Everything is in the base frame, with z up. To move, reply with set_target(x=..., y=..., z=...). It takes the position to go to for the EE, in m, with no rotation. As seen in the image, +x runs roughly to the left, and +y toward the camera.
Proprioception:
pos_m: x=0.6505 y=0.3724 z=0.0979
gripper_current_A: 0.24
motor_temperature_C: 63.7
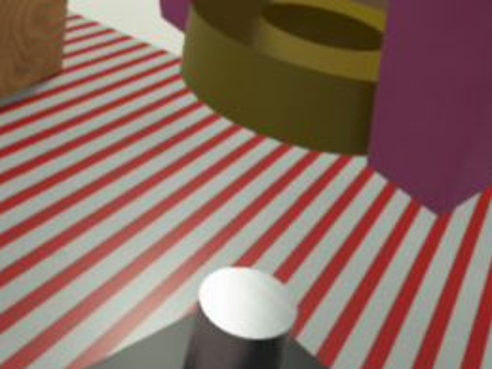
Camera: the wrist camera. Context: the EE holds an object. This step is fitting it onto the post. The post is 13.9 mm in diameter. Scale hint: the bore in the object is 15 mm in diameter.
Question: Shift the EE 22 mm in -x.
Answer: set_target(x=0.6285, y=0.3724, z=0.0979)

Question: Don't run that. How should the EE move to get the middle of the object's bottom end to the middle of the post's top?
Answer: set_target(x=0.6505, y=0.3724, z=0.0651)
